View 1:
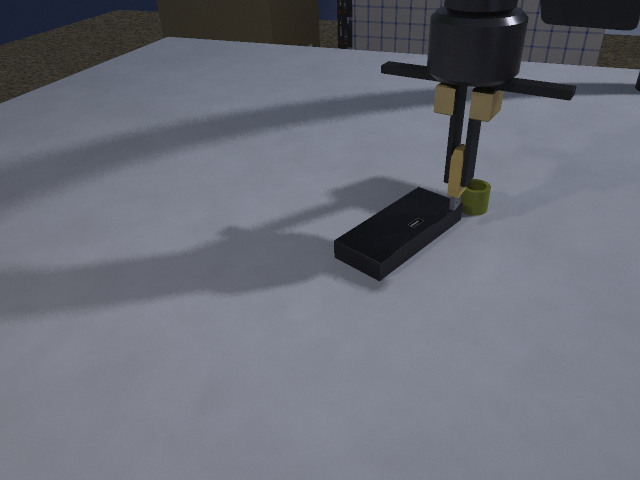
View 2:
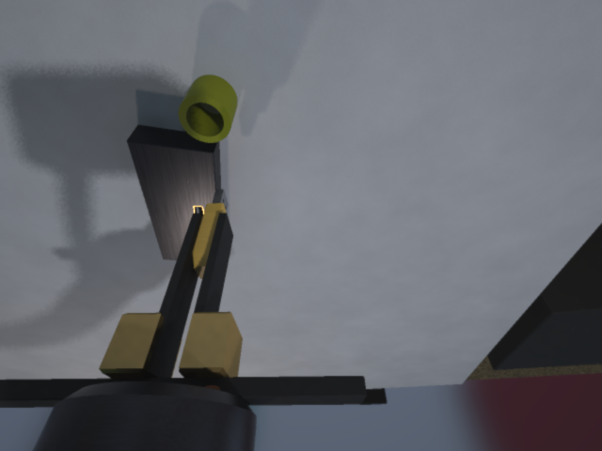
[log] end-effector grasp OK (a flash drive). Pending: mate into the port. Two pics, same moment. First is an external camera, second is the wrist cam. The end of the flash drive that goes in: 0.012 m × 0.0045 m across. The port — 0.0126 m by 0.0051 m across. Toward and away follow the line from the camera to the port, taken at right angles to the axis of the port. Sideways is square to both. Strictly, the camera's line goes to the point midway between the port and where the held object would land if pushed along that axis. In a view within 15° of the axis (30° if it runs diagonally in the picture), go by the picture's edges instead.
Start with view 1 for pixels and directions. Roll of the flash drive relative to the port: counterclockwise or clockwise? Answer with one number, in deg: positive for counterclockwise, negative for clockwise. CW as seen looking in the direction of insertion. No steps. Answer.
11
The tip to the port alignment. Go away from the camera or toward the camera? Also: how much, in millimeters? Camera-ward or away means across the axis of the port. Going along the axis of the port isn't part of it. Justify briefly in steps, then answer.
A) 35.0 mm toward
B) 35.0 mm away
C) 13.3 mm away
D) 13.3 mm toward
View 1: tip at (454, 206), port at (415, 222)
View 2: tip at (222, 197), port at (199, 213)
Let g be the gap along the axis, d the offset away from view 1's camera, and s the offset to the right in view 1
s ≈ 27.3 mm
In view 1 it looks 14.2 mm out along the axis: 0.84 g + 0.54 d - 0.02 s = 14.2
In view 2 it looks -12.2 mm out along the axis: 0.76 g - 0.45 d - 0.48 s = -12.2
Solving: g = 9.0 mm, d = 13.3 mm
Answer: D
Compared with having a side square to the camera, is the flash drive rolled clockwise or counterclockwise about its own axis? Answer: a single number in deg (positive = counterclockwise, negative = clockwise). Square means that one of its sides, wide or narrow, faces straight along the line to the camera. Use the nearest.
-18
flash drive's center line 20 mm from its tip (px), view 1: (457, 182)
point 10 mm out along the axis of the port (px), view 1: (416, 211)
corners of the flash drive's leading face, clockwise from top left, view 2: (215, 189), (223, 188), (228, 204), (220, 204)
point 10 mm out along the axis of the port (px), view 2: (195, 225)
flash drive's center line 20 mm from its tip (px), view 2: (215, 224)
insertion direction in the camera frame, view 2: [-0.01, -0.74, 0.67]
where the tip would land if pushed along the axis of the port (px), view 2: (224, 186)
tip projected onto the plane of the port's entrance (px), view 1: (453, 216)
